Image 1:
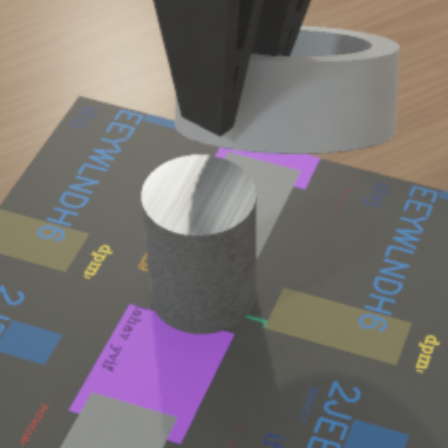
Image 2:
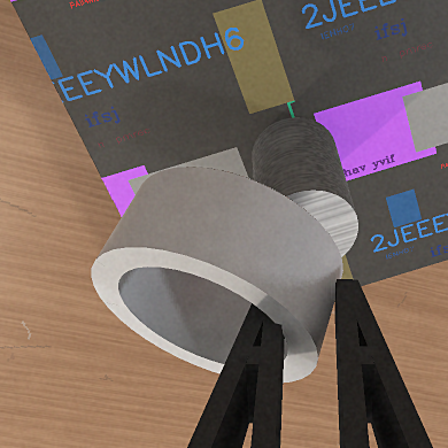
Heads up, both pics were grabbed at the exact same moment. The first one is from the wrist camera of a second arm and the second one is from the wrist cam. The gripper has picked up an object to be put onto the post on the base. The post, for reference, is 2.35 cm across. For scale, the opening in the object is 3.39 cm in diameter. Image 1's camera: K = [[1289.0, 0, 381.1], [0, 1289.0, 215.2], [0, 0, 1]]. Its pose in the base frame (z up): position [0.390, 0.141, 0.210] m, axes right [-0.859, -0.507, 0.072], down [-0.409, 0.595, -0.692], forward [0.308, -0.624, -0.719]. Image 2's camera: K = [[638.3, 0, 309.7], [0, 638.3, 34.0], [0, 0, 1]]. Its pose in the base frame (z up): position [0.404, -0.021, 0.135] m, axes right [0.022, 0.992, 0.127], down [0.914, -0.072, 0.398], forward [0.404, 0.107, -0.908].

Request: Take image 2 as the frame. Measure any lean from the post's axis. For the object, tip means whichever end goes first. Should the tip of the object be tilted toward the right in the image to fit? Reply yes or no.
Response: no
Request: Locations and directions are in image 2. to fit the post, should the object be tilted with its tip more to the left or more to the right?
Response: left
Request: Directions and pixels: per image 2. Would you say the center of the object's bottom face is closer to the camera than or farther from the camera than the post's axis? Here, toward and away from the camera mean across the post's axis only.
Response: closer
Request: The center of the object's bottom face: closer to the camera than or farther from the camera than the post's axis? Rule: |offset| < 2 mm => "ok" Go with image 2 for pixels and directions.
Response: closer
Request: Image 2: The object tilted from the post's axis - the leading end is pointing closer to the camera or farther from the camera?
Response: closer
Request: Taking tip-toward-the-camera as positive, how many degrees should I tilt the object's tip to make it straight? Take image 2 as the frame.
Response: -16 degrees
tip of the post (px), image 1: (199, 194)
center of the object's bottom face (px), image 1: (286, 127)
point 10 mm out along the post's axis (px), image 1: (197, 159)
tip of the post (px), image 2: (308, 231)
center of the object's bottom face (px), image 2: (237, 239)
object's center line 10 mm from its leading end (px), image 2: (218, 283)
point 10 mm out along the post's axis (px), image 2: (314, 262)
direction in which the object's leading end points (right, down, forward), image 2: [0.29, -0.62, 0.73]
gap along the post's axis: 12 mm
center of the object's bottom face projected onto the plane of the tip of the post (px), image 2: (236, 201)
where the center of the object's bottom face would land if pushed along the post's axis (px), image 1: (285, 170)
